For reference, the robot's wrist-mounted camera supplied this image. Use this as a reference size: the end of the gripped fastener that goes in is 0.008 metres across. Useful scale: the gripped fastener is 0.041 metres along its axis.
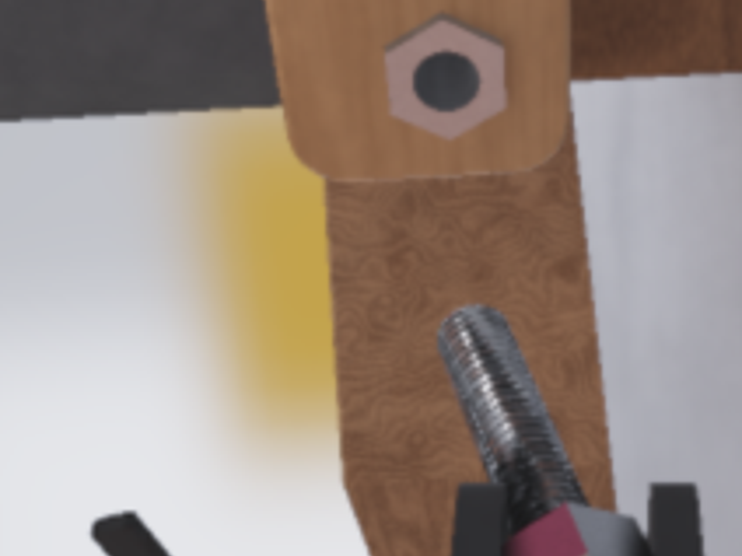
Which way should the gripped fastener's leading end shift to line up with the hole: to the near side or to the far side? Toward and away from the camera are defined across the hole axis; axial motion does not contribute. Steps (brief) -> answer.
Tip at (471, 334), hole at (446, 82)
Gap along the axis ≈ 45.0 mm
Pushed straight in, it lands at (446, 101)
Its miss has a component of 19.3 px to the far side
Scale that way ≈ 7.09 px/mm
Offset = 19.3 / 7.09 = 2.7 mm
Answer: Near side
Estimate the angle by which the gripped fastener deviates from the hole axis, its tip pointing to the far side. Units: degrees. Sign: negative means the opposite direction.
3
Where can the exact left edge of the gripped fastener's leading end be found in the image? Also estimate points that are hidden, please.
(436, 342)
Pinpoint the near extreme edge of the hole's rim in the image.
(443, 51)
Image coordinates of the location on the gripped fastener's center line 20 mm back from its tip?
(523, 457)
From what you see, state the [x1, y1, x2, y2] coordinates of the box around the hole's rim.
[412, 51, 480, 111]
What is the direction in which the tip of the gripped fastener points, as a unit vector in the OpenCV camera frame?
[-0.30, -0.66, 0.69]
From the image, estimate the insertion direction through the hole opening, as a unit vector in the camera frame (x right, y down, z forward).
[-0.12, -0.73, 0.67]
